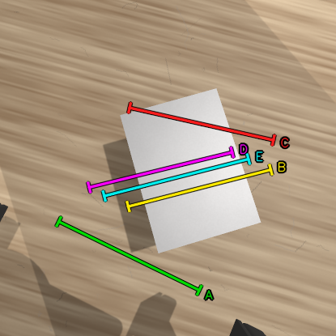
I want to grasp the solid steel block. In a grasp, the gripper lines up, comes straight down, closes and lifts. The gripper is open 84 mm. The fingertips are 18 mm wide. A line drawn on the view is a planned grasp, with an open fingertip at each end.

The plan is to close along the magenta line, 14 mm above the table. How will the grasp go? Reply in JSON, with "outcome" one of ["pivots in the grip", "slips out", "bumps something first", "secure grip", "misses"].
{"outcome": "secure grip"}
